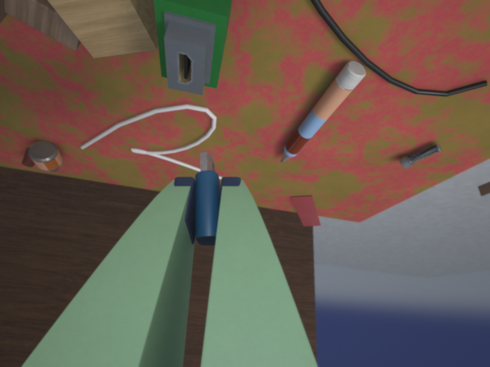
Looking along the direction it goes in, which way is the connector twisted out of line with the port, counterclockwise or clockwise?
It's twisted 12° counterclockwise out of line.
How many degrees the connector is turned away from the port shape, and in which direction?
12° counterclockwise
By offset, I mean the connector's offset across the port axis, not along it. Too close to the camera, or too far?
Too far.
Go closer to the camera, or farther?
Closer.
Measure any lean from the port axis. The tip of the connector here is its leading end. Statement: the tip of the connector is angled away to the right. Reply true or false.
false
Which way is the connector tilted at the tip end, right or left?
Left
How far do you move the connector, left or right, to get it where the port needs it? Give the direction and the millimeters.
16.6 mm left
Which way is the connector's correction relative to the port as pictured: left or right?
Left
